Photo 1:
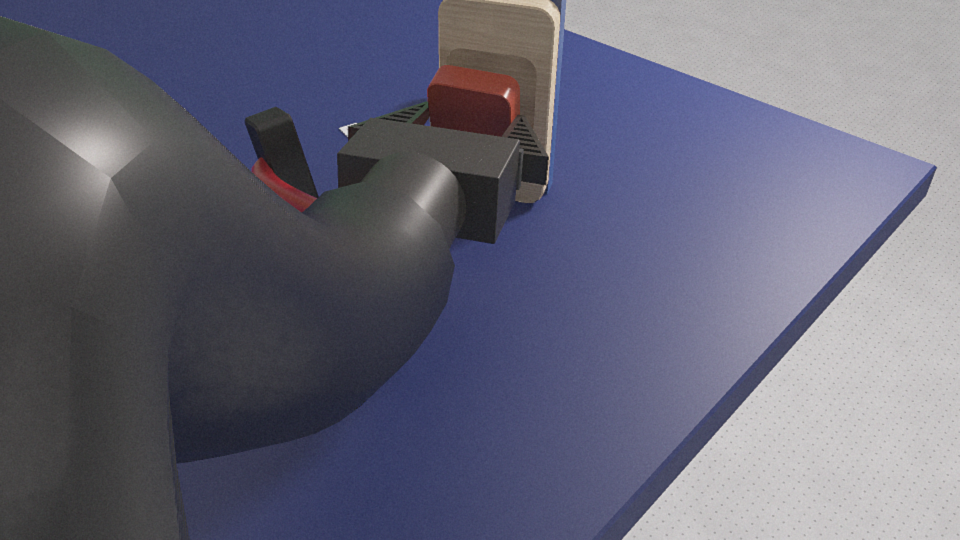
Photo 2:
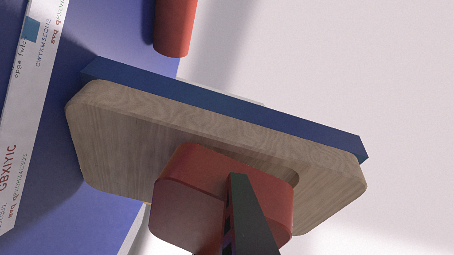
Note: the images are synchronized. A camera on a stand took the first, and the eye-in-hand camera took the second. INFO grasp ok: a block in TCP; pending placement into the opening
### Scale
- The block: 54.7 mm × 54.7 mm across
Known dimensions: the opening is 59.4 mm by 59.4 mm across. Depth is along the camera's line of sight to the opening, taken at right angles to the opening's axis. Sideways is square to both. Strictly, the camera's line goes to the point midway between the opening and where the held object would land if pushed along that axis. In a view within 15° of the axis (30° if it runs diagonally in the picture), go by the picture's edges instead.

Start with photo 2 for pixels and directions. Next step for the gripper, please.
Tilt the block's tail end 9° right and 4° to the far side, pivoting on its leading end. Move the block 3 mm right and 6 mm to the far side. Then push it straight in.

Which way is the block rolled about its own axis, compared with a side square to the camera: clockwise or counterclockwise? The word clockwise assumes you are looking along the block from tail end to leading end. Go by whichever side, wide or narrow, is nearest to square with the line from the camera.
Clockwise
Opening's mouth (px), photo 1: [490, 94]
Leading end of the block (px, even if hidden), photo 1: [479, 104]
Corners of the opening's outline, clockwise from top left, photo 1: [446, 45], [537, 59], [532, 141], [446, 127]
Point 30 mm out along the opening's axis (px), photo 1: [477, 117]
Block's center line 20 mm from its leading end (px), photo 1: [469, 123]
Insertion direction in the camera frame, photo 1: [0.28, -0.60, 0.75]
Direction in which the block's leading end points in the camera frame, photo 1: [0.32, -0.72, 0.62]
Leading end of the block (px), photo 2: [222, 194]
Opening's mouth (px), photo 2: [228, 188]
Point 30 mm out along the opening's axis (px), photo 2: [221, 249]
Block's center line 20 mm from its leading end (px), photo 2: [209, 233]
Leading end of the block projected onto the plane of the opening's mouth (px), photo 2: [224, 182]
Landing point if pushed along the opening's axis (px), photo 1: [482, 99]

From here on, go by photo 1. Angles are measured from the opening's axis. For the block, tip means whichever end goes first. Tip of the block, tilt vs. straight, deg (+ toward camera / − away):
10°
